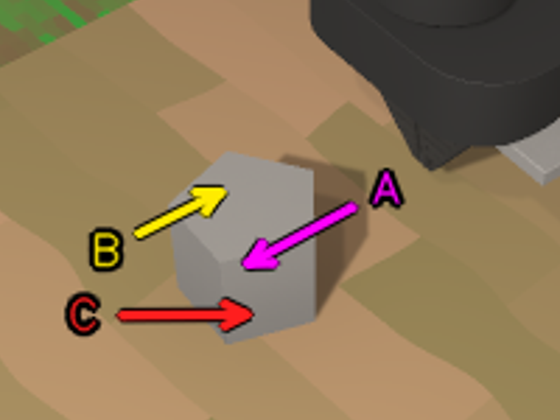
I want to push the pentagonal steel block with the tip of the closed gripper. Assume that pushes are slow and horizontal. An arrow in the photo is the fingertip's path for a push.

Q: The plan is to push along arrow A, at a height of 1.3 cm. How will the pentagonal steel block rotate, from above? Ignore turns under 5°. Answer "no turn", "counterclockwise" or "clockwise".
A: no turn
